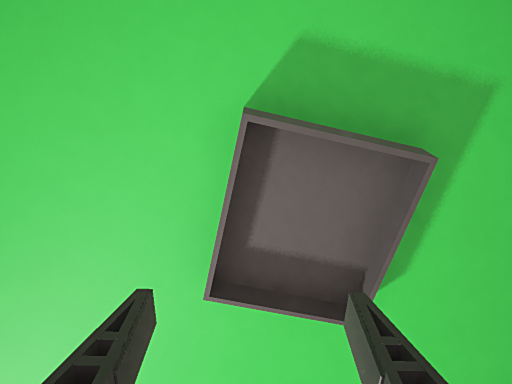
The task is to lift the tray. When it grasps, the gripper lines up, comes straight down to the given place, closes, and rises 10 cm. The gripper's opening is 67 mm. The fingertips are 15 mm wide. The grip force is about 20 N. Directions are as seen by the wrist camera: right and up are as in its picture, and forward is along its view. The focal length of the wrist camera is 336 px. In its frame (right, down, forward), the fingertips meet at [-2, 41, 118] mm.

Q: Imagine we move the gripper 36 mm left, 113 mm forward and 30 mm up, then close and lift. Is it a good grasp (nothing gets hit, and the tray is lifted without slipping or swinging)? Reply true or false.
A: true

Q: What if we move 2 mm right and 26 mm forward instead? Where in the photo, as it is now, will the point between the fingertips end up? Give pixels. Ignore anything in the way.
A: [255, 287]

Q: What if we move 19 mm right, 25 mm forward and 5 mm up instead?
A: [297, 276]

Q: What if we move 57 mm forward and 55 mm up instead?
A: [252, 165]
